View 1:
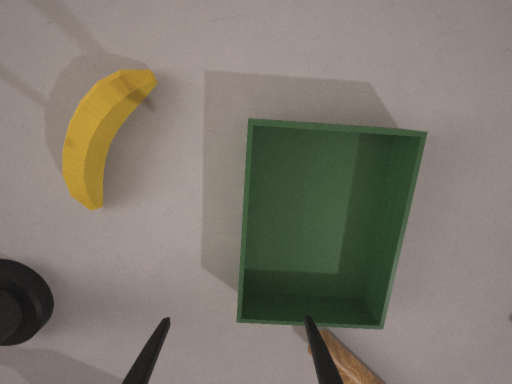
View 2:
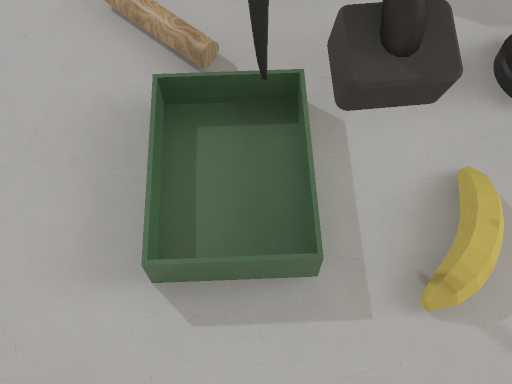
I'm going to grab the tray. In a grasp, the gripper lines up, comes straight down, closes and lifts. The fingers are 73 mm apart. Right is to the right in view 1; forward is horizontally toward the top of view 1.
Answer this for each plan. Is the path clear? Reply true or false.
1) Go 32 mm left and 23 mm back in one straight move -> true
